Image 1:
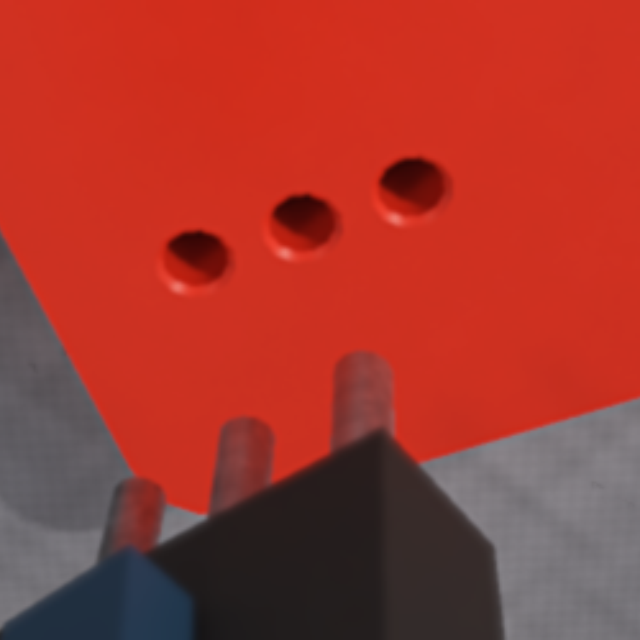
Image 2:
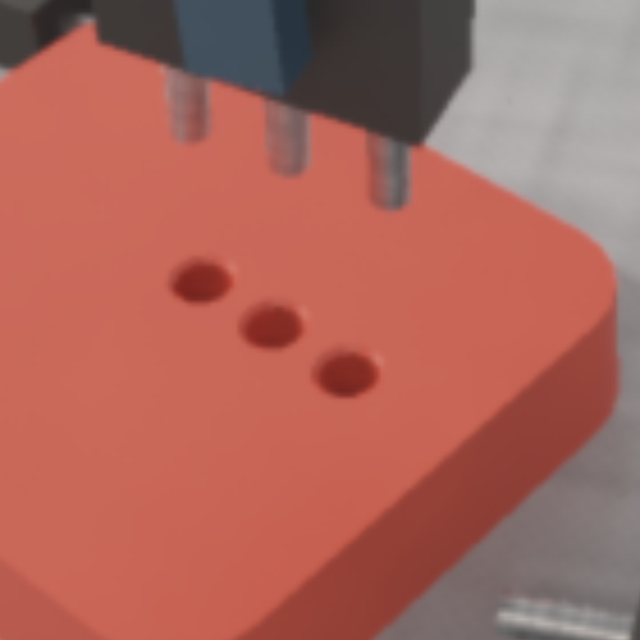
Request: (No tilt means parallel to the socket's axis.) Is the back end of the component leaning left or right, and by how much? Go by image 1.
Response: Left, 6°

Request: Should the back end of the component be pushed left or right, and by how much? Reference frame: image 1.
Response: Right, 6°

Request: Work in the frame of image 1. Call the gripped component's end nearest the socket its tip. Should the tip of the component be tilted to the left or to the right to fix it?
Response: The tip should be tilted to the left.

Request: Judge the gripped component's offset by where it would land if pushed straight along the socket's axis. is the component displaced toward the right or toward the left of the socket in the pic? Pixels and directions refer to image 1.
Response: toward the left

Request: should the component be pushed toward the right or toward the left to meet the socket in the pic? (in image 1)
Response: toward the right

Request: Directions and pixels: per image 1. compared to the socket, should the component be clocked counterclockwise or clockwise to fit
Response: clockwise

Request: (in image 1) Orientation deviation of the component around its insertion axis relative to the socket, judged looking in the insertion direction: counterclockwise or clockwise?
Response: counterclockwise

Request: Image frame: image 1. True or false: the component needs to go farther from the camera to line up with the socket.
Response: False
